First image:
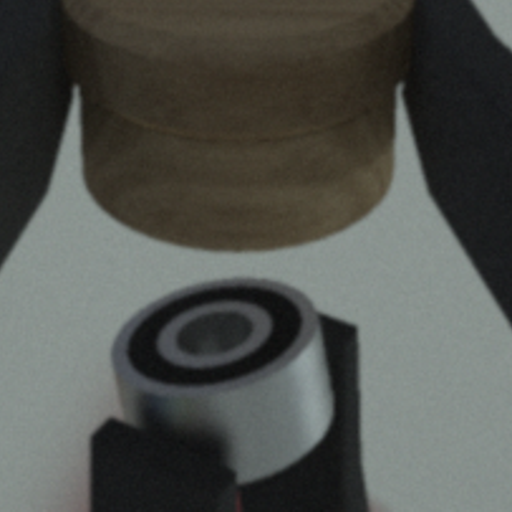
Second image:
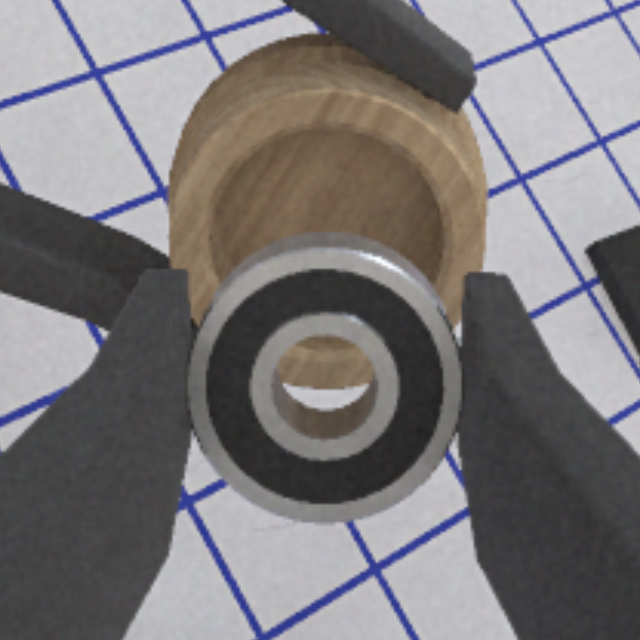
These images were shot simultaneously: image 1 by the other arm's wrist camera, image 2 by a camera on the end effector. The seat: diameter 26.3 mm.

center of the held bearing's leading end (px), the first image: [214, 333]
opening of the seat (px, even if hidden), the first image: [237, 163]
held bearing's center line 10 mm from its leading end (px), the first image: [228, 406]
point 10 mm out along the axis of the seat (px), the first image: [237, 239]
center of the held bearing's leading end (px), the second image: [326, 360]
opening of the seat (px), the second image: [327, 244]
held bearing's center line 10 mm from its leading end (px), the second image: [324, 382]
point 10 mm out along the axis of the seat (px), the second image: [326, 276]
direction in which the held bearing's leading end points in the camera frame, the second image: [0.01, -0.10, 0.99]
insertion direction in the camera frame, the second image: [0.00, -0.30, 0.95]
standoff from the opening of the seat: 24 mm
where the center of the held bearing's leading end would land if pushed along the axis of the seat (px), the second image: [327, 273]
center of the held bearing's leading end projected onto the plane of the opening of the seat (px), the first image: [213, 155]
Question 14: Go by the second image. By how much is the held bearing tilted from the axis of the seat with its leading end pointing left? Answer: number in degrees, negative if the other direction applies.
0
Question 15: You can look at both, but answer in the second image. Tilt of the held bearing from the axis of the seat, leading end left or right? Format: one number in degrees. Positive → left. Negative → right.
0
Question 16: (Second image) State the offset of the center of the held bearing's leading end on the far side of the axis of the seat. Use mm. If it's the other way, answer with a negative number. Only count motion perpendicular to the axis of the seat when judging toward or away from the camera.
3
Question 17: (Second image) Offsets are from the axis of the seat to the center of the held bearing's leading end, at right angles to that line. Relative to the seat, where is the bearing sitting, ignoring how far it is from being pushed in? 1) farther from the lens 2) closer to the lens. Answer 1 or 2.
1
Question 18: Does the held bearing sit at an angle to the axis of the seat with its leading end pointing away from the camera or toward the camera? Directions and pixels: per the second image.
away
